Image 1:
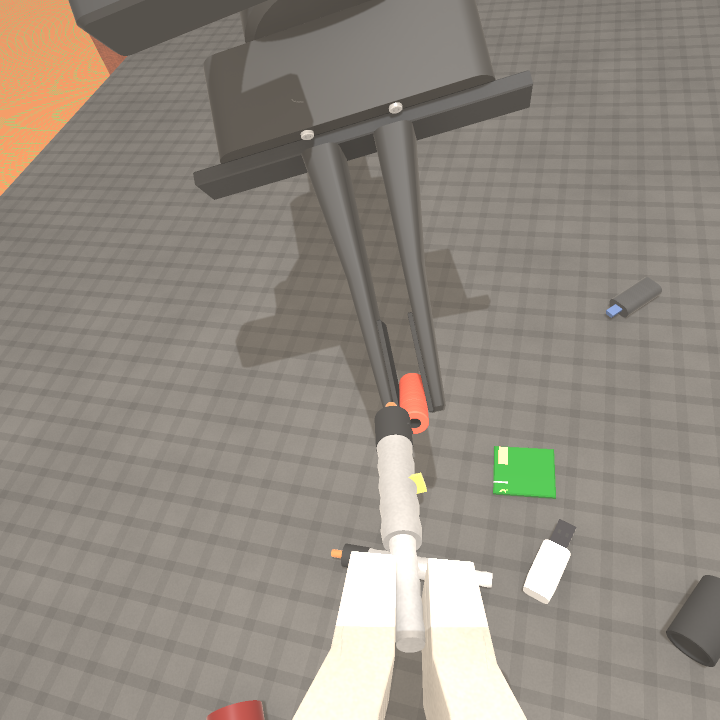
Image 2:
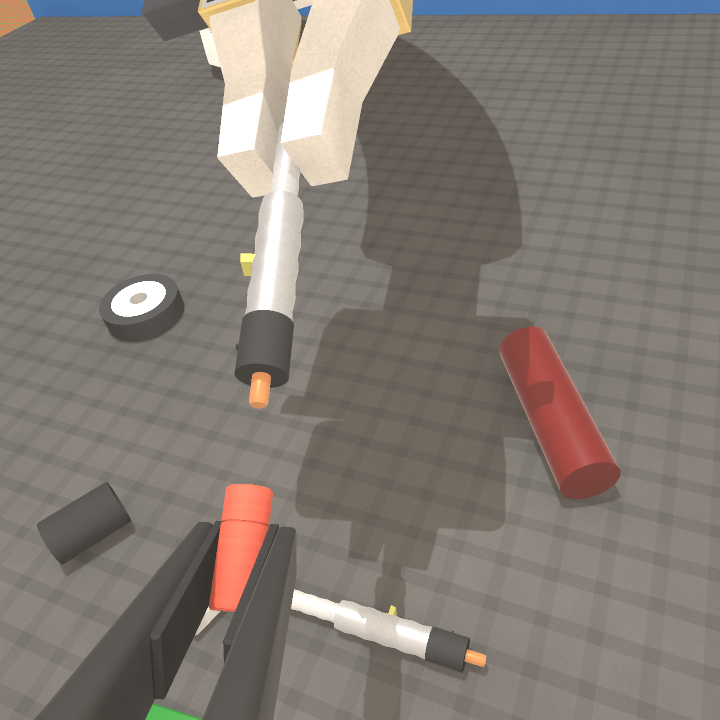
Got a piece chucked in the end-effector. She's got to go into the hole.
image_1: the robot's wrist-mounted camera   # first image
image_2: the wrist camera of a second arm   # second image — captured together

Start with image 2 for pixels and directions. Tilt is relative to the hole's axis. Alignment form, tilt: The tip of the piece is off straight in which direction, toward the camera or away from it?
The tip is off straight by 5° toward the camera.
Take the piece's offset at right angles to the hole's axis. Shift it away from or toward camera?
Away
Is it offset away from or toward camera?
Toward
